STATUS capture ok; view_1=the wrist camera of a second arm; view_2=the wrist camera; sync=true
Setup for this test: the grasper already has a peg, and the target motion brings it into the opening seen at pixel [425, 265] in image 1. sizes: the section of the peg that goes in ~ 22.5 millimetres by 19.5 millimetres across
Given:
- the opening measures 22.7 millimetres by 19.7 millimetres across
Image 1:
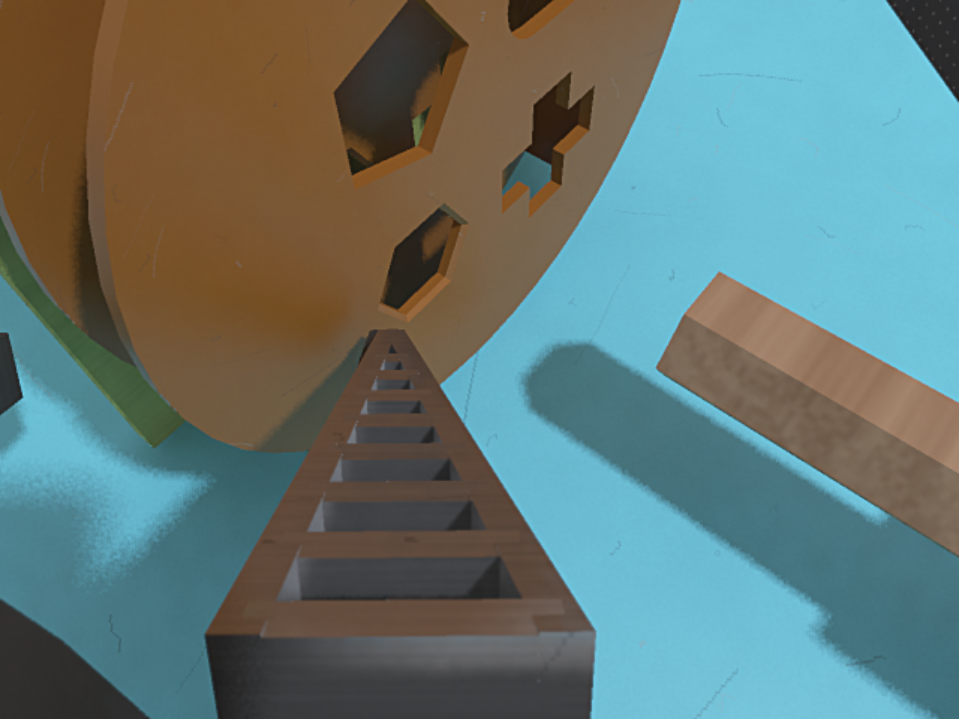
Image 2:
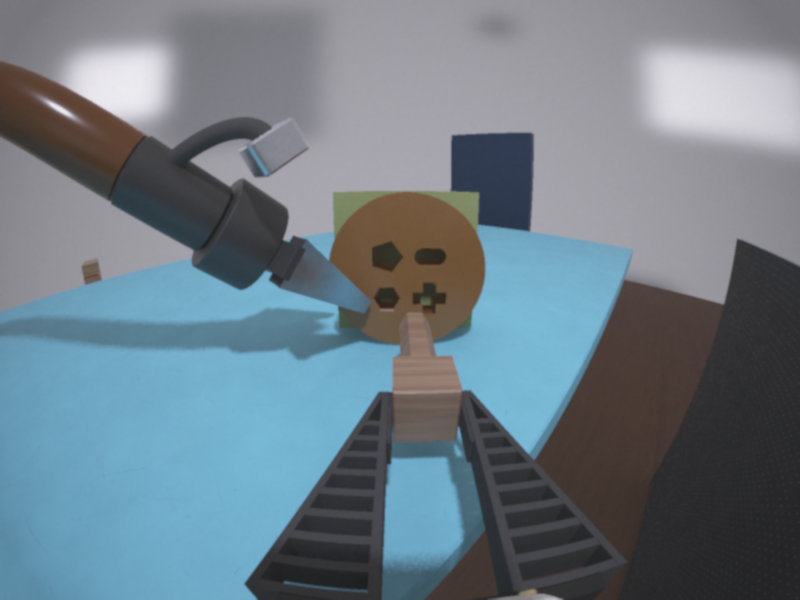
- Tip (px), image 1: [689, 325]
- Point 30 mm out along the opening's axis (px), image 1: [561, 353]
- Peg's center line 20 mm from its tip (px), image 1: [793, 386]
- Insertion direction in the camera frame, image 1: [-0.77, -0.53, 0.36]
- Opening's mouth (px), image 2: [386, 299]
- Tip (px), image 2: [414, 324]
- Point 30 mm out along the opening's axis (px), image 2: [385, 311]
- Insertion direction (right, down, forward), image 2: [-0.01, -0.33, 0.94]
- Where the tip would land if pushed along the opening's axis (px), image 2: [411, 305]
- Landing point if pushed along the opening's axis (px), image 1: [500, 214]

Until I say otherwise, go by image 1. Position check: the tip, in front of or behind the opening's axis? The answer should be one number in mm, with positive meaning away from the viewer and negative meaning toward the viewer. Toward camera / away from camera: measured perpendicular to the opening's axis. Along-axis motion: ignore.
+16.5

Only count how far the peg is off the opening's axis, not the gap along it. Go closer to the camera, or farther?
Closer.

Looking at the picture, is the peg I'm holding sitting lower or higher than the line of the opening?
higher

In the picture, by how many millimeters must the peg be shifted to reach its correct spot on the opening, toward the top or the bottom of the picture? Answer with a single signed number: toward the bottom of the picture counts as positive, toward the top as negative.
+15.3 mm
